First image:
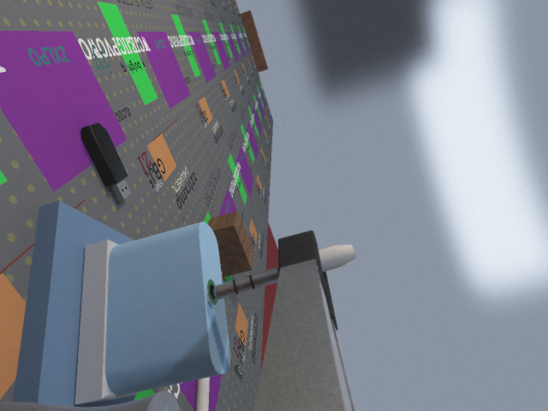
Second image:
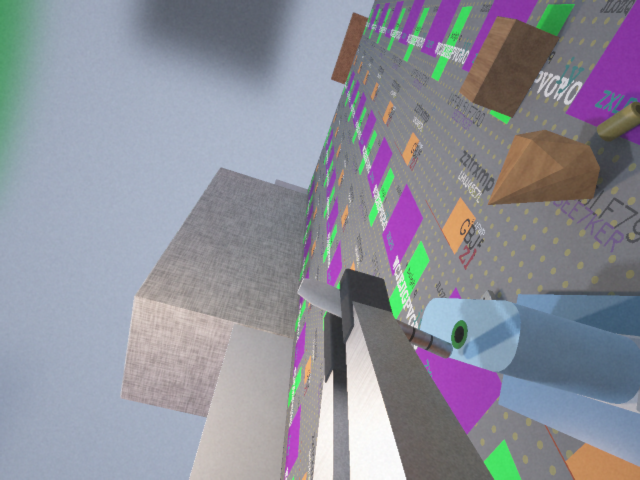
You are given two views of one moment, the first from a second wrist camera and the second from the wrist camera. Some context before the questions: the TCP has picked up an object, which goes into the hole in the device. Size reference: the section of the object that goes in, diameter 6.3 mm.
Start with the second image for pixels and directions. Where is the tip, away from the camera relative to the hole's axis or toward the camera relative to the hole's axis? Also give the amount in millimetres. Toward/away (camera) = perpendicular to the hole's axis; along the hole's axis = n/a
Toward, 3.1 mm
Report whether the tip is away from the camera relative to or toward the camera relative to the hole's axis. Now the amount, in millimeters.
Toward, 3.1 mm
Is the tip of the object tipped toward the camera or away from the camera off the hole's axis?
Toward
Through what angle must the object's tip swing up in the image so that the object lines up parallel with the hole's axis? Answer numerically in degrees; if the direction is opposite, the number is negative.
8.3
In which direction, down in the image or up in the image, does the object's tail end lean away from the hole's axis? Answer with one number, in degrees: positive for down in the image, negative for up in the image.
-8.3
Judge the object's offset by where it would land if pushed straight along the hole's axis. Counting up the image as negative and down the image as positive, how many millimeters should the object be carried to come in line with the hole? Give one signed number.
-7.5 mm
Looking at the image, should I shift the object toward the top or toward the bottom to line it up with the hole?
Shift it toward the top of the image.
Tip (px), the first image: (215, 293)
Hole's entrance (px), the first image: (212, 291)
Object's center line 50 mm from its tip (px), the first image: (323, 260)
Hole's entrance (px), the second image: (459, 334)
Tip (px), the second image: (449, 351)
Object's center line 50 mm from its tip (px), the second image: (333, 300)
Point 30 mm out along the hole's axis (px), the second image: (390, 315)
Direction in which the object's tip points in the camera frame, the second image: [0.91, 0.41, 0.03]
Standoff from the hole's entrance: 4.1 mm
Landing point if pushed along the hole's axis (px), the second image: (459, 354)
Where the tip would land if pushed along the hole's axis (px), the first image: (206, 295)
